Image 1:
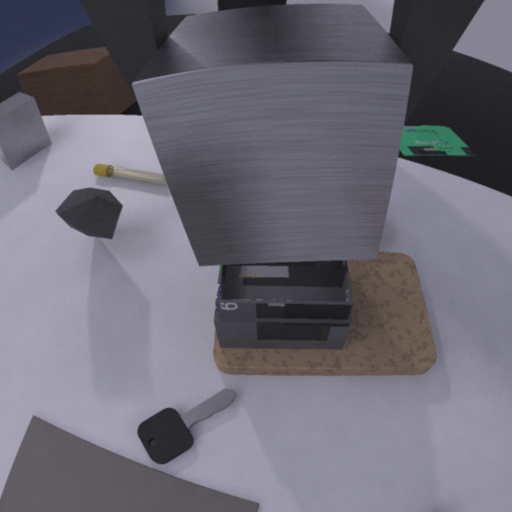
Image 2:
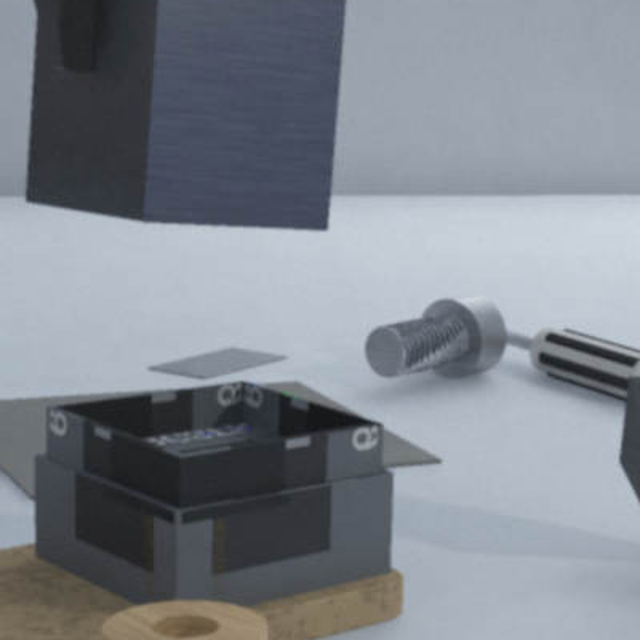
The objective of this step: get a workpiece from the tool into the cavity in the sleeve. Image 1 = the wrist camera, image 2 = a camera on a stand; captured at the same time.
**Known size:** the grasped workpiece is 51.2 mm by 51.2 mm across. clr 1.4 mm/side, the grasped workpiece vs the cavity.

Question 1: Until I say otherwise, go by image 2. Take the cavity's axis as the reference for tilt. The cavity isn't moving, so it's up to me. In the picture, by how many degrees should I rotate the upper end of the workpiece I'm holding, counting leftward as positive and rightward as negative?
3°
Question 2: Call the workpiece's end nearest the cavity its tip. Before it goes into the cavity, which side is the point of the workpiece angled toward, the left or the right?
It's angled toward the left.
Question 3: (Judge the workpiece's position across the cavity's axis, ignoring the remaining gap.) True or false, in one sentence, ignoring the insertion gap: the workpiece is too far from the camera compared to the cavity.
True, it is too far from the camera.
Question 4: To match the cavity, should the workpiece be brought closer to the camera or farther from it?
Closer
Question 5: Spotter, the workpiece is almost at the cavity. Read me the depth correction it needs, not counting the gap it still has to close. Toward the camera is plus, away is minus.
+15.7 mm
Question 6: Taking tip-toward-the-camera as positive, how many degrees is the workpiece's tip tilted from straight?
5 degrees
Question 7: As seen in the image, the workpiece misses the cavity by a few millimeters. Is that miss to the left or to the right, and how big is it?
To the left, 9.5 mm
